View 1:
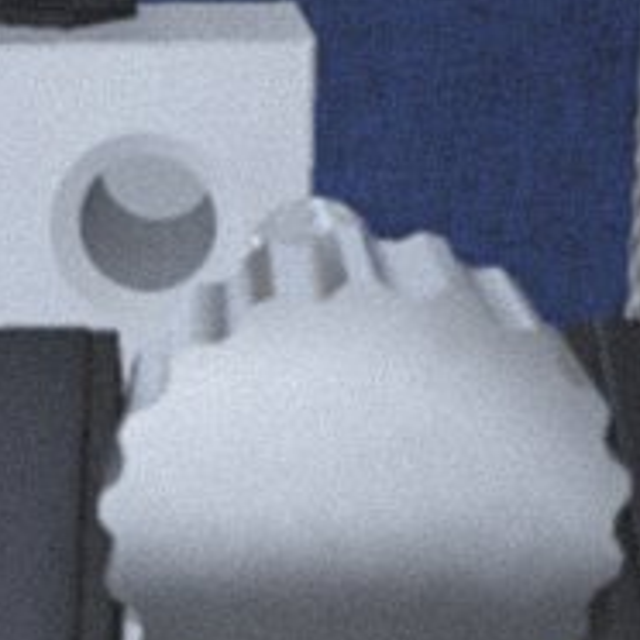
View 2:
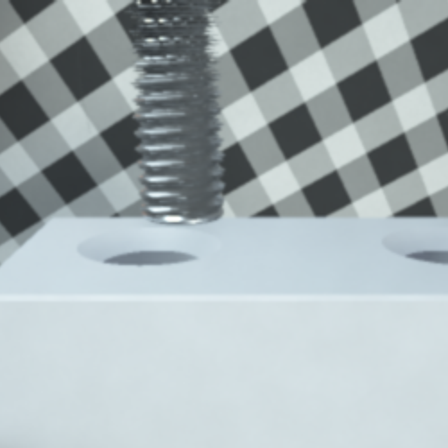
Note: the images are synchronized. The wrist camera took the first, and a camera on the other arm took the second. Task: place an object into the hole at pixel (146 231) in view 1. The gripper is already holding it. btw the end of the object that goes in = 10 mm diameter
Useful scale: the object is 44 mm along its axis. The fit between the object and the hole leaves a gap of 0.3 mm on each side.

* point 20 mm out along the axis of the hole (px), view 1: x=133, y=316
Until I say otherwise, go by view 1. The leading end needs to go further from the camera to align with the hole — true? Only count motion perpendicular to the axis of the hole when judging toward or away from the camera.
no
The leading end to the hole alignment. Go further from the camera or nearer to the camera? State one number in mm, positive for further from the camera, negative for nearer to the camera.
-3
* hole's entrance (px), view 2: x=149, y=244
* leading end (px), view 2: x=183, y=215
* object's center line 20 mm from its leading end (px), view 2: x=173, y=12
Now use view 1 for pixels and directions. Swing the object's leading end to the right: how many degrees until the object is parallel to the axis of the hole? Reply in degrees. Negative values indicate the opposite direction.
-0.8
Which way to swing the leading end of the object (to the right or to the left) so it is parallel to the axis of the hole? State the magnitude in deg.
left, 0.8 deg
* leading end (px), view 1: x=309, y=261
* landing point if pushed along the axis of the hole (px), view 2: x=183, y=217
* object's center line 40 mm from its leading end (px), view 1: x=354, y=497
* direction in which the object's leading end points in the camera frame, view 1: [0.02, -0.47, 0.88]
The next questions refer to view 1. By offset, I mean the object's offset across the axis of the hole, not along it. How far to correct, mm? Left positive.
12 mm
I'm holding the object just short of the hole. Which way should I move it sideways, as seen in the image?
Left.
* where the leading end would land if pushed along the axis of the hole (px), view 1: x=309, y=260
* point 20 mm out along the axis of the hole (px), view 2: x=132, y=12
